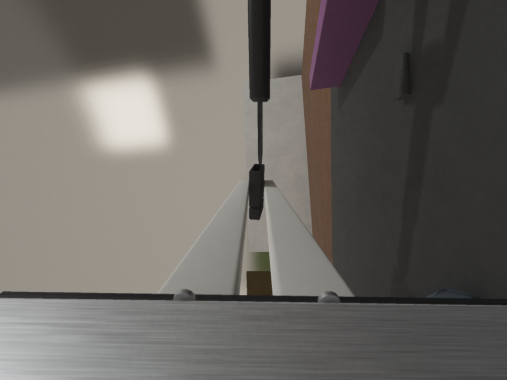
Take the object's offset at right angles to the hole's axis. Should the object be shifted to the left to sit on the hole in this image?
Yes

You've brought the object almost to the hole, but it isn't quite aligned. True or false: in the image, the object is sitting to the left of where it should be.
False
